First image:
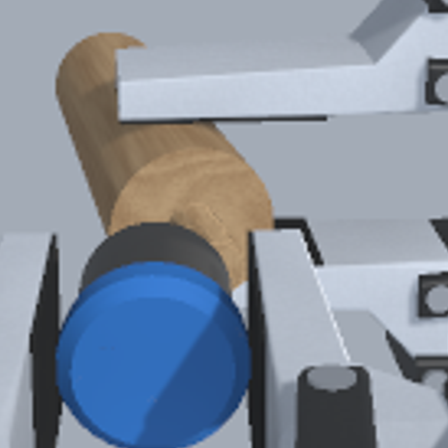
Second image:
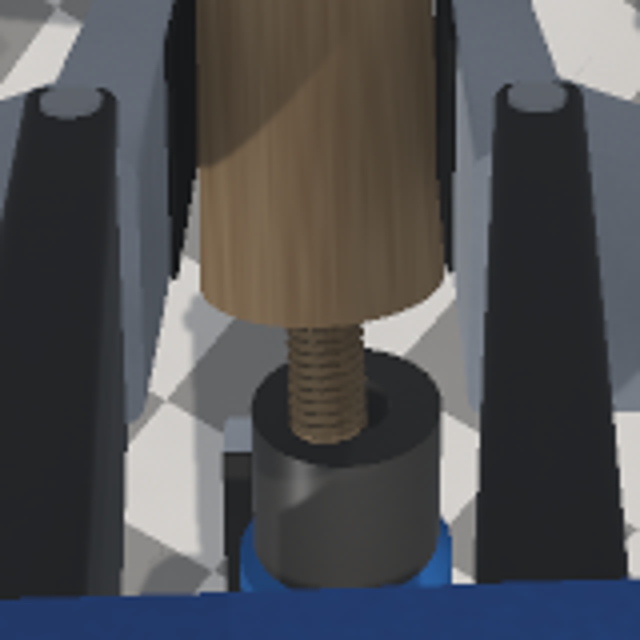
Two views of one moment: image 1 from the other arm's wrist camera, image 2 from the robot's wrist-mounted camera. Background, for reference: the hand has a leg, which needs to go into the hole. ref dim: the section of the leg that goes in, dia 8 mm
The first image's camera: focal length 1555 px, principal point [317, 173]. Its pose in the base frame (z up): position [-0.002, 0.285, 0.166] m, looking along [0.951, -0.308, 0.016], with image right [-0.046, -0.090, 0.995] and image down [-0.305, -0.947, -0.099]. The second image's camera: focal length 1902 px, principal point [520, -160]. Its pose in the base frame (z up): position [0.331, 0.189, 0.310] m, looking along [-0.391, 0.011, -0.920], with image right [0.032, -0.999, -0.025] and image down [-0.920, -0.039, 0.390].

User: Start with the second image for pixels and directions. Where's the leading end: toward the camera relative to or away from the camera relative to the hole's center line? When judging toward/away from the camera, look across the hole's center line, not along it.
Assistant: Toward
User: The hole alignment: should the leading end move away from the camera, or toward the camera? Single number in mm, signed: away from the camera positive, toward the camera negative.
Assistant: +8.4
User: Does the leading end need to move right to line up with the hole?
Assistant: Yes
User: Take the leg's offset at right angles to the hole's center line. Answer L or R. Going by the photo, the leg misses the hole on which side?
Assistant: L
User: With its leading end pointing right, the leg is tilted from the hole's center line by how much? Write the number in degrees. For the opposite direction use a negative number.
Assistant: +2
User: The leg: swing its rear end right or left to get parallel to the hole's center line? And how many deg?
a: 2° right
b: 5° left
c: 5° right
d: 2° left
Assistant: a
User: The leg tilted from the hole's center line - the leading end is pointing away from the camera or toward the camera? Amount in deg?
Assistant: Toward, 11°
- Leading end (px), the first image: [217, 268]
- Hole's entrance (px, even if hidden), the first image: [155, 293]
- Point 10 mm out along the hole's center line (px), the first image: [156, 266]
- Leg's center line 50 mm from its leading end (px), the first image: [151, 155]
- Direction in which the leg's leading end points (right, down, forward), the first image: [0.28, 0.32, -0.91]
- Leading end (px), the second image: [328, 425]
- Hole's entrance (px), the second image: [346, 404]
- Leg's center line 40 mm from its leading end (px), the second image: [316, 48]
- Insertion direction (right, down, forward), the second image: [-0.03, 0.94, 0.35]
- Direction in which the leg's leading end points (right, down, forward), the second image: [0.01, 0.99, 0.17]
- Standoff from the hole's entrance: 3.8 mm
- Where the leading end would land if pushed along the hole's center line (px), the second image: [328, 456]
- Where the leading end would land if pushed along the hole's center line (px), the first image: [217, 279]
